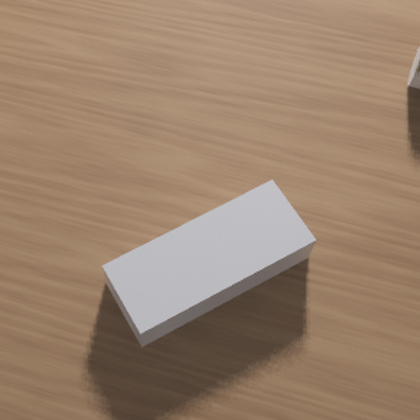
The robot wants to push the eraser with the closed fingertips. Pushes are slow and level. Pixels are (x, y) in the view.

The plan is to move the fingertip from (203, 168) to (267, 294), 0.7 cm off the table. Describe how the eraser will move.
It slides, and turns clockwise by about 60° (seen from above).
